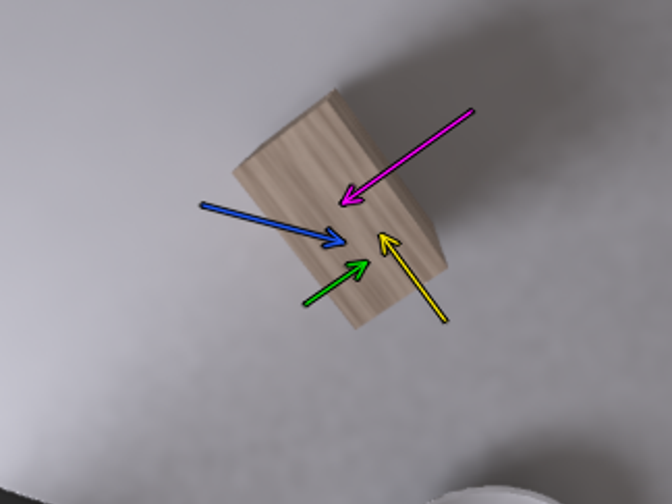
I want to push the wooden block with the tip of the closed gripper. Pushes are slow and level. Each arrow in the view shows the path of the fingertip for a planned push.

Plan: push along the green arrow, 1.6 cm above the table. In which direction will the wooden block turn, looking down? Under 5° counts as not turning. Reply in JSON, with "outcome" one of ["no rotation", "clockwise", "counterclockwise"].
{"outcome": "counterclockwise"}
